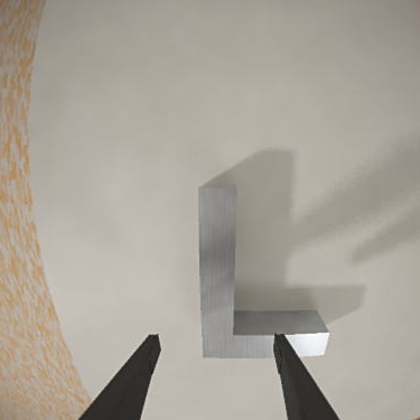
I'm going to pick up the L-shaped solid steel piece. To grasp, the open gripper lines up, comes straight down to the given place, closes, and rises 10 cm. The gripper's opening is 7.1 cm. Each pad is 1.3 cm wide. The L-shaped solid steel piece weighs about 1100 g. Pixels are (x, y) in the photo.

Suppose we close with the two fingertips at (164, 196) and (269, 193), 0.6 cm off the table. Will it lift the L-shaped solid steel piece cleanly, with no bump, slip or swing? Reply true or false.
false
